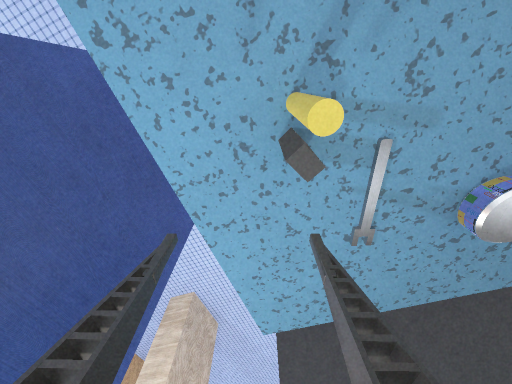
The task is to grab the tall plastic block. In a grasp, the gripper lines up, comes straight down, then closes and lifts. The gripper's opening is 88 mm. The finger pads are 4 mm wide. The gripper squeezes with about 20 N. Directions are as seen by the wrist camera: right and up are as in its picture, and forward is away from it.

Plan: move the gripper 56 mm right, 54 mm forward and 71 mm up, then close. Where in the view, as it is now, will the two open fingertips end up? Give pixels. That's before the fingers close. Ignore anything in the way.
(260, 148) and (354, 148)

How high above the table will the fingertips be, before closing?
55 mm

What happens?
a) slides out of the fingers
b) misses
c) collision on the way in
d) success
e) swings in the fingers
a
